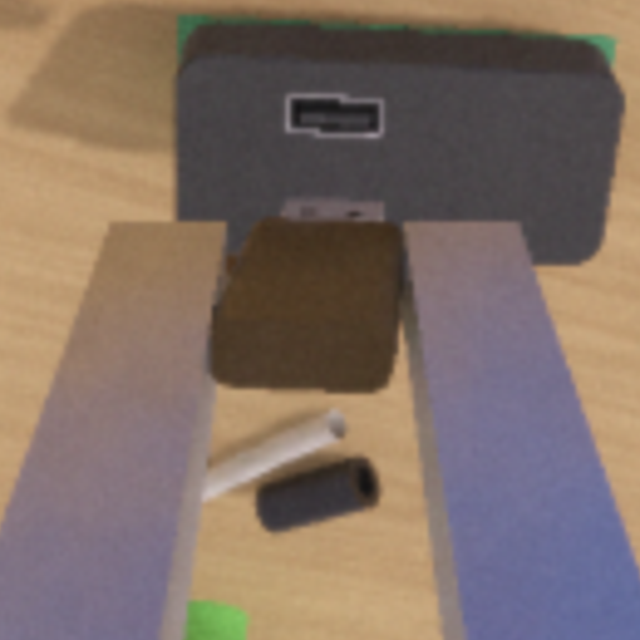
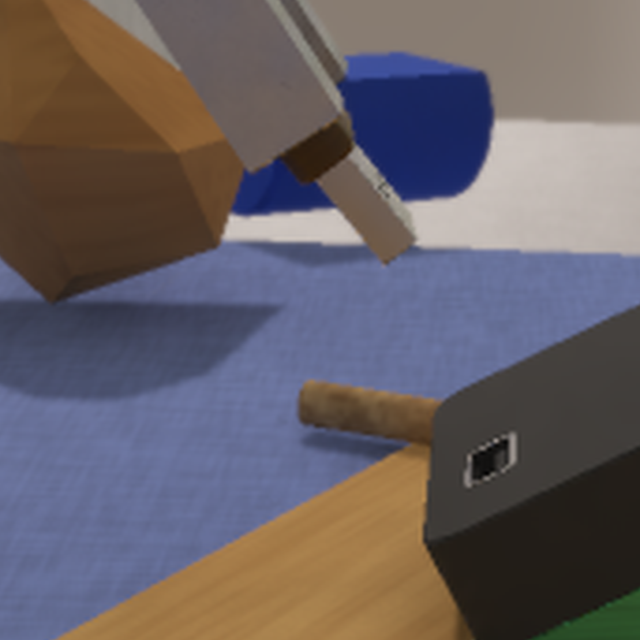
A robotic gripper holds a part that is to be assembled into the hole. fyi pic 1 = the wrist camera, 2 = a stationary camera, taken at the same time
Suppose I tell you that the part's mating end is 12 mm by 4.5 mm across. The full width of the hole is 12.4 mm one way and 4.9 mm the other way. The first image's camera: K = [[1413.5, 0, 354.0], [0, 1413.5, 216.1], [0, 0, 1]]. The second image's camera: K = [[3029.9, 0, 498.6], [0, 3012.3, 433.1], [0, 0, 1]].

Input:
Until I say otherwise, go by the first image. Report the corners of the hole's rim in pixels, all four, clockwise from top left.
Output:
(290, 97), (382, 101), (379, 134), (289, 130)

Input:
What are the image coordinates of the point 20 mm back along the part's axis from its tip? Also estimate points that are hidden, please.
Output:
(321, 270)

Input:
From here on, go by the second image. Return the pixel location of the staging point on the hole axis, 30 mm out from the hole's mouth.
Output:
(362, 213)

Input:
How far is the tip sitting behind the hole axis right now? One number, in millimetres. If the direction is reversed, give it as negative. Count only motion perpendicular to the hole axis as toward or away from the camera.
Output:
-0.4

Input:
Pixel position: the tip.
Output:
(398, 240)

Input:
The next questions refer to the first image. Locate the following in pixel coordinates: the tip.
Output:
(335, 217)

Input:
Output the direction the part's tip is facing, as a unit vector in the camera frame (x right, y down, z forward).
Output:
[0.06, -0.29, 0.96]

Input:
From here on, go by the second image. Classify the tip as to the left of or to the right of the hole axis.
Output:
Right

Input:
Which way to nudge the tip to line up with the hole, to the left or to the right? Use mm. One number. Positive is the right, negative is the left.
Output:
-2.1

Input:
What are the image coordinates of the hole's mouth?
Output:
(490, 460)

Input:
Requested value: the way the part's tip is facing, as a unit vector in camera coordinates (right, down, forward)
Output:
[0.60, 0.75, 0.29]

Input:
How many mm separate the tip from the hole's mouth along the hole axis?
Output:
25.8 mm

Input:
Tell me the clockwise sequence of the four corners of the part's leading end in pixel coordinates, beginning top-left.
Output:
(379, 239), (412, 214), (418, 241), (384, 267)

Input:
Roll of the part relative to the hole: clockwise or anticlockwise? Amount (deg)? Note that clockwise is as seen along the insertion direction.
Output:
2° anticlockwise

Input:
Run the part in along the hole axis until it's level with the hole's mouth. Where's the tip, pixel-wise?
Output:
(508, 451)

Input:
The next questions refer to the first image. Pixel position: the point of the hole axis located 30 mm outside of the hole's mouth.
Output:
(337, 218)

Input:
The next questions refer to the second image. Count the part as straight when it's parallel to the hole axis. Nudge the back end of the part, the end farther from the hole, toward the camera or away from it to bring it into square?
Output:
Away from it

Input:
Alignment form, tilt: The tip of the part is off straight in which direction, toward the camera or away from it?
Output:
The tip is off straight by 4° away from the camera.

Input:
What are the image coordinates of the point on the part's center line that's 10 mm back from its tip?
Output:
(340, 167)

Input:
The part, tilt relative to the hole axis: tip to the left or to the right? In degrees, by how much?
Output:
11° right

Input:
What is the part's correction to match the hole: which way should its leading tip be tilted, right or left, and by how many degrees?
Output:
Left, 11 degrees

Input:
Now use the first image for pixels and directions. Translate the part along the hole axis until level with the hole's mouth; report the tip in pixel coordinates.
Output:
(333, 130)

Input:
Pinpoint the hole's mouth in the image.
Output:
(335, 115)
